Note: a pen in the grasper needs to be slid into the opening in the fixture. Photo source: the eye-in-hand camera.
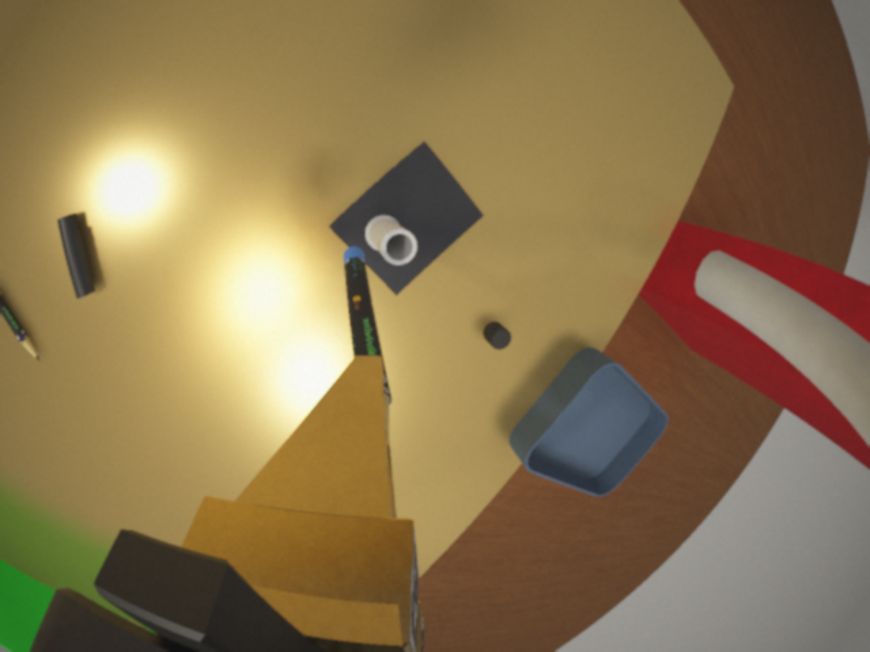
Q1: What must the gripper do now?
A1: Swing the pen's tail end 2° right and 17° up in the image, pivoting on its leading end. Move the pen 22.6 mm right. Then guide it straight in.
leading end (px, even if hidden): [353, 254]
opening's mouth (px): [399, 247]
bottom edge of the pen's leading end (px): [353, 261]
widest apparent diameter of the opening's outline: 28 px
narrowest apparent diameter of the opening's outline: 26 px
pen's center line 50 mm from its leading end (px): [363, 326]
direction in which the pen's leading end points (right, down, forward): [-0.24, -0.64, 0.73]
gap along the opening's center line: 7.2 mm
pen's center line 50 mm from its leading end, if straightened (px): [367, 285]
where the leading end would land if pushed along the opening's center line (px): [352, 251]
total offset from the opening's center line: 22.6 mm
